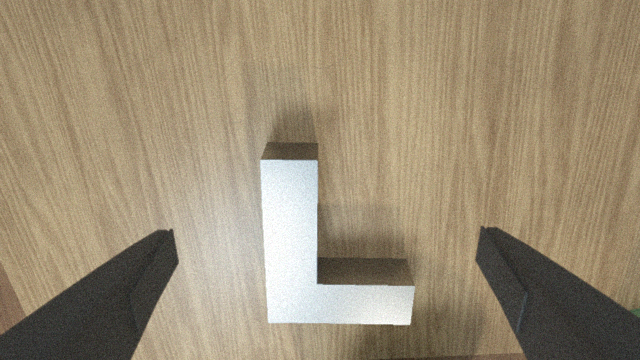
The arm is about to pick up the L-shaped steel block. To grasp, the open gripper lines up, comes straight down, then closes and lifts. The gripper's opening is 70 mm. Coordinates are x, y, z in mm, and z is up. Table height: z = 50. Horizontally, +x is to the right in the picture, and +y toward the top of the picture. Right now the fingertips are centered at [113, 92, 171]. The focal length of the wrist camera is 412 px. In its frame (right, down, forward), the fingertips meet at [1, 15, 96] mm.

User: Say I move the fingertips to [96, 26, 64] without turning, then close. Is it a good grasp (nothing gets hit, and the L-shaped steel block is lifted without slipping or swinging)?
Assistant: Yes

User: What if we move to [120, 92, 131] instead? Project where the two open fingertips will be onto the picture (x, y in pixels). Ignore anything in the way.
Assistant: [239, 177] and [459, 175]

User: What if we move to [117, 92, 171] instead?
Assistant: [194, 245] and [496, 243]

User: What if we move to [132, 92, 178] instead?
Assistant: [251, 264] and [576, 262]

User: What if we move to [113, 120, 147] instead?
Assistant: [191, 100] and [462, 97]
